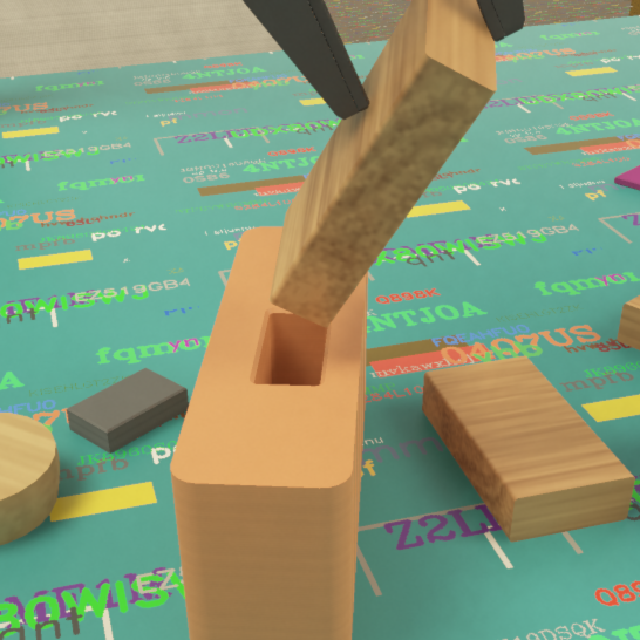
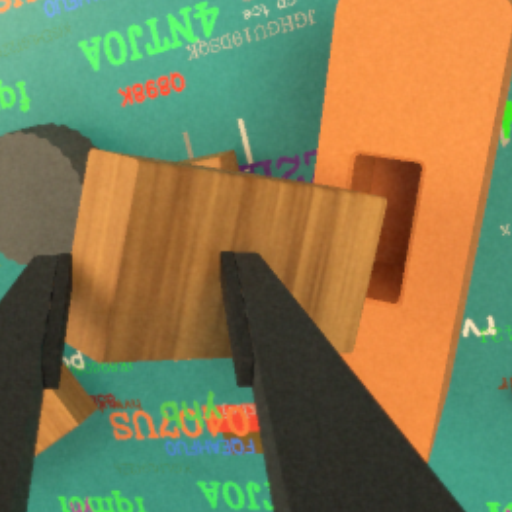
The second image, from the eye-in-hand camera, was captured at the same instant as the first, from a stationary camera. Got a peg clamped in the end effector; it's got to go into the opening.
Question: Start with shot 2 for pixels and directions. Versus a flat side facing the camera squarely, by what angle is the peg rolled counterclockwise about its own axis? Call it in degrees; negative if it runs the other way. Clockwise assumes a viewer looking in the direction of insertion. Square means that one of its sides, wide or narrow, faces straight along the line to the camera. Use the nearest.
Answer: -11
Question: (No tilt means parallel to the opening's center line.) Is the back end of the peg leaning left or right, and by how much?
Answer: Left, 27°
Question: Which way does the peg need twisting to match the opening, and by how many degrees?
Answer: Clockwise, 2°
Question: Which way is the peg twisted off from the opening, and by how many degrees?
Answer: Counterclockwise, 2°
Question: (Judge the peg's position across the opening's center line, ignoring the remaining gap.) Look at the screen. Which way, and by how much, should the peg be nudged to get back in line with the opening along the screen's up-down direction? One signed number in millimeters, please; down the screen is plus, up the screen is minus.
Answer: -4.3 mm
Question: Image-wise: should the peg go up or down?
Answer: Up
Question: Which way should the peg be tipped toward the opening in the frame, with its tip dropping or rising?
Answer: rising
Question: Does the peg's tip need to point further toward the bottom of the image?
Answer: No
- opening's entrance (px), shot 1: [293, 344]
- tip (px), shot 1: [306, 266]
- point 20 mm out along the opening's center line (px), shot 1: [291, 269]
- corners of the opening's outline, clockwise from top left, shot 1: [269, 309], [329, 310], [319, 383], [253, 382]
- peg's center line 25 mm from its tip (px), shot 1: [357, 188]
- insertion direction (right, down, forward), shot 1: [0.03, 0.82, 0.58]
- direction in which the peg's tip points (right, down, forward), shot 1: [-0.43, 0.56, 0.71]
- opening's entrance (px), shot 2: [376, 231]
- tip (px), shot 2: [342, 268]
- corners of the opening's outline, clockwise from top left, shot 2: [354, 154], [422, 164], [397, 306], [334, 292]
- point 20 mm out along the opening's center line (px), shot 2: [358, 254]
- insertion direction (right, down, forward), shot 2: [0.45, -0.26, 0.86]
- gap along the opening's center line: 18.5 mm
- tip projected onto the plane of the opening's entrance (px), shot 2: [360, 246]
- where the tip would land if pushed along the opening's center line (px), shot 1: [307, 335]
